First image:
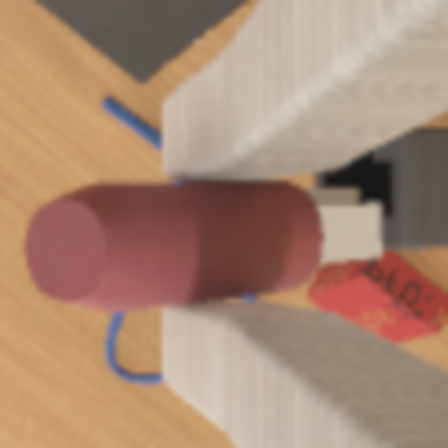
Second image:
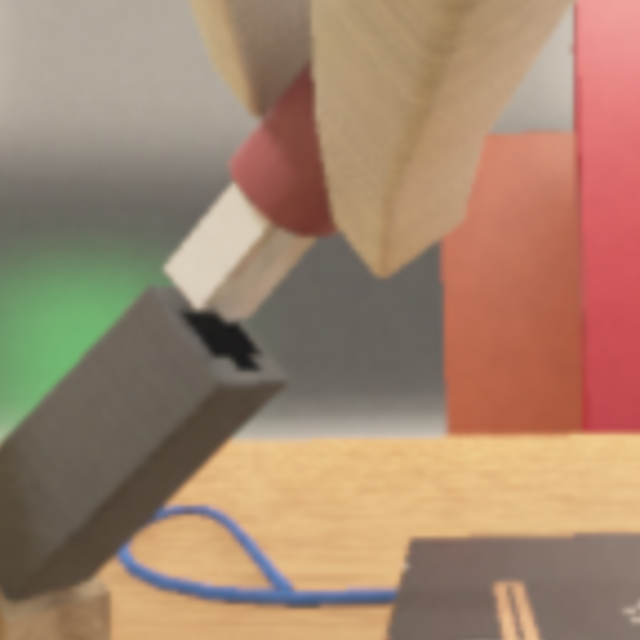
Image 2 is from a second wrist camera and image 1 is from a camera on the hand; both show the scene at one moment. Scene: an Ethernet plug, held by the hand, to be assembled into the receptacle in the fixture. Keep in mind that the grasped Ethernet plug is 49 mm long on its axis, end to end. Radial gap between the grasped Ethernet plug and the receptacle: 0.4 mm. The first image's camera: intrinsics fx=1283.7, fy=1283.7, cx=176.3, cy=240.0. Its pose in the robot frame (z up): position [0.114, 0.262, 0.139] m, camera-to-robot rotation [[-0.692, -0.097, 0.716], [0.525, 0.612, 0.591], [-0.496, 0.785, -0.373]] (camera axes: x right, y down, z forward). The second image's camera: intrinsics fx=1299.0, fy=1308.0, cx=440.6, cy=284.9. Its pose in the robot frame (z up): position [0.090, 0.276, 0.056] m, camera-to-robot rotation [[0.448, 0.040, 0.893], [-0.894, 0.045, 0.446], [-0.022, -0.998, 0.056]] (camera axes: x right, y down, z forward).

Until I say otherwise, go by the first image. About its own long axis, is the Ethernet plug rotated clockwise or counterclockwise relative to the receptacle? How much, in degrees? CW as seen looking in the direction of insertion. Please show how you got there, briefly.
Across its tip, its midline runs from [342, 197] to [344, 265]
Matched to the receptacle, that would run from [343, 197] to [344, 265]
So it's rolled about 2° counterclockwise
=> Counterclockwise, 2°
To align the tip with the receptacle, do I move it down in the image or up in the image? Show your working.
Tip at [343, 231], receptacle at [356, 188]
Gap along the axis ≈ 2.4 mm
Pushed straight in, it lands at [356, 230]
Its miss has a component of 42.3 px down in the image
Scale that way ≈ 7.64 px/mm
Offset = 42.3 / 7.64 = 5.5 mm
=> Up
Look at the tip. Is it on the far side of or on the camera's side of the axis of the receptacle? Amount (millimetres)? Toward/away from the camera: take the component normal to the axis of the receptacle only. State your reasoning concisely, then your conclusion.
The first image: tip at [343, 231], receptacle at [356, 188]
The second image: tip at [208, 286], receptacle at [222, 333]
Let g be the gap along the axis, d the offset away from the first image's camera, and s the offset downward in the first image
s ≈ 5.5 mm
In the first image it looks 1.7 mm out along the axis: 0.68 g + 0.74 d - 0.02 s = 1.7
In the second image it looks 3.0 mm out along the axis: 0.93 g + 0.35 d + 0.12 s = 3.0
Solving: g = 2.4 mm, d = 0.2 mm
=> Far side, 0.2 mm
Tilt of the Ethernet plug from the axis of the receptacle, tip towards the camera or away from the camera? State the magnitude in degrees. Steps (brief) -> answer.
If it were straight, the Ethernet plug would be seen about 43° from end-on
It's seen about 35° from end-on
Its tail end leans 43 - 35 = 8° towards the camera, so its tip points away from the camera
=> Away, 8°
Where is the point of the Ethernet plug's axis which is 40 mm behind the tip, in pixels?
[127, 246]
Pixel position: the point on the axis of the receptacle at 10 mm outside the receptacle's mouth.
[302, 189]
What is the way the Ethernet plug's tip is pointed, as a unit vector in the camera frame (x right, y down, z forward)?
[0.67, -0.05, 0.74]
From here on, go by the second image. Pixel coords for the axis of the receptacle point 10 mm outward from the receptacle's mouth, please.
[277, 277]
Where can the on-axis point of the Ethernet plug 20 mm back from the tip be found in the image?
[307, 167]
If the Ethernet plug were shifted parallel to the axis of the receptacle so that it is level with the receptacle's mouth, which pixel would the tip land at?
[195, 299]
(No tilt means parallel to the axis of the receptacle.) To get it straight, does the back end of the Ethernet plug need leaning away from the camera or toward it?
Away from the camera
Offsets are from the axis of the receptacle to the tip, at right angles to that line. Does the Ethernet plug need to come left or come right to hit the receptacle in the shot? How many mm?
Right, 5.1 mm
